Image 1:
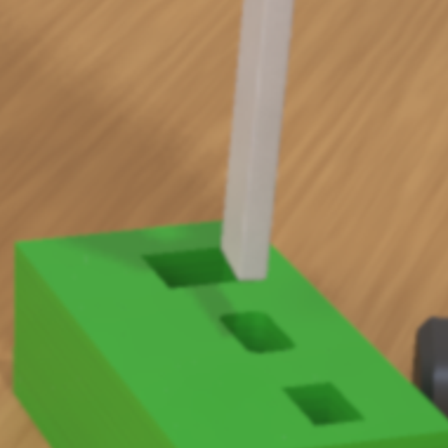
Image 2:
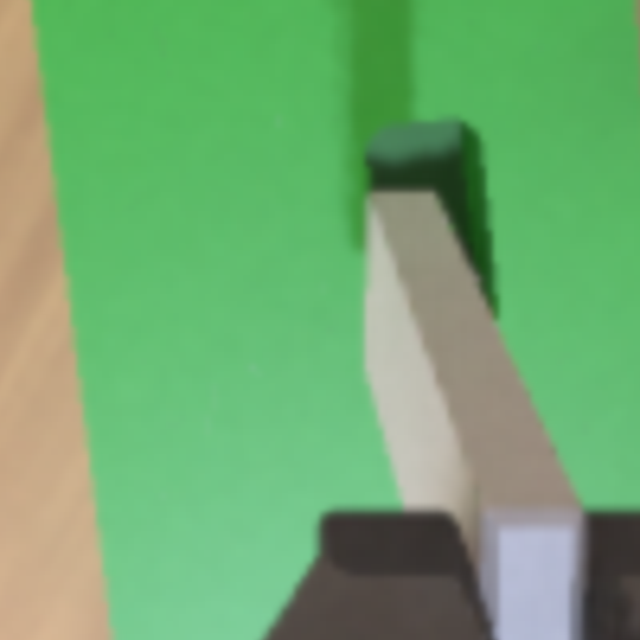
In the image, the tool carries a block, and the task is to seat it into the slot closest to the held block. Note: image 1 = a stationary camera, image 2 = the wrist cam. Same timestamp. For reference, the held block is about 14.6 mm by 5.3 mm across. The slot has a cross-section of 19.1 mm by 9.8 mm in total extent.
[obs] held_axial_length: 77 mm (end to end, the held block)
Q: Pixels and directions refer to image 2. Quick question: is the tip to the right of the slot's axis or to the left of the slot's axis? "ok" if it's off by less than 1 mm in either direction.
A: Left

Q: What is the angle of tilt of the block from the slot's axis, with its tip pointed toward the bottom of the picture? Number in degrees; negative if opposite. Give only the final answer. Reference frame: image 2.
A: -3

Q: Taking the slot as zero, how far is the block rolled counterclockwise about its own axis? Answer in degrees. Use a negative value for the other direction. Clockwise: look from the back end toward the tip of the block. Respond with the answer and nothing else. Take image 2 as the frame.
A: -7

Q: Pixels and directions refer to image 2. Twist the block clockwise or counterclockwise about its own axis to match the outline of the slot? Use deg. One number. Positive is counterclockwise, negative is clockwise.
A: 7

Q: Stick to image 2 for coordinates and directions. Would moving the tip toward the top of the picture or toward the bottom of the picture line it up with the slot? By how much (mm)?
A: Up, 1.1 mm

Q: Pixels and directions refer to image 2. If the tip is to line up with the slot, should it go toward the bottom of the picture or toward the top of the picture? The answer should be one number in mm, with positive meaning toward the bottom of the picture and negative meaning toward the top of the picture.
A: -1.1

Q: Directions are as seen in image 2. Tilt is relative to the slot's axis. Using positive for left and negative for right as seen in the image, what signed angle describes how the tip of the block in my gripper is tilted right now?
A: 2°

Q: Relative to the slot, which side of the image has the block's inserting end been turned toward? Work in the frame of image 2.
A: Left
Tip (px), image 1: (243, 266)
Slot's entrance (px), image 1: (256, 331)
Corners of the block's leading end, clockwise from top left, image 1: (223, 251), (245, 250), (262, 281), (240, 282)
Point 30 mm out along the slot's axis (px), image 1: (265, 180)
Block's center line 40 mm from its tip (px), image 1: (262, 60)
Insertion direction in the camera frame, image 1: [0.01, 0.88, 0.47]
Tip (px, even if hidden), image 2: (399, 280)
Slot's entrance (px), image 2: (432, 234)
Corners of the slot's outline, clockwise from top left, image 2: (362, 128), (479, 115), (502, 338), (386, 351)
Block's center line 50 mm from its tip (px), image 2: (471, 480)
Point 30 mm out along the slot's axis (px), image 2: (462, 309)
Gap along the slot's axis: 13.9 mm
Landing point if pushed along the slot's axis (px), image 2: (389, 247)
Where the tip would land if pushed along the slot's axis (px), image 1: (239, 335)

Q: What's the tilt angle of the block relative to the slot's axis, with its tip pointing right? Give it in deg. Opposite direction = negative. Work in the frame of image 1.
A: -2

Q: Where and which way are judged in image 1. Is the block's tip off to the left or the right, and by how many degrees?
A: The left, 2°

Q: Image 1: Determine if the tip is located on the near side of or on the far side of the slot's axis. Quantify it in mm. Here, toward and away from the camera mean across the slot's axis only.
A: Near side, 2.0 mm

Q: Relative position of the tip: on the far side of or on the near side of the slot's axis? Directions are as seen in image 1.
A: Near side

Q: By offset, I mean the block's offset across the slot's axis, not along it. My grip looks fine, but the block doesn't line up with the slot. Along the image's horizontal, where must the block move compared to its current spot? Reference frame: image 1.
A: To the right of it.

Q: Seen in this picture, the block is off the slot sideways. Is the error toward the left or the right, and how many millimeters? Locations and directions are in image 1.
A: Toward the left, 3.2 mm
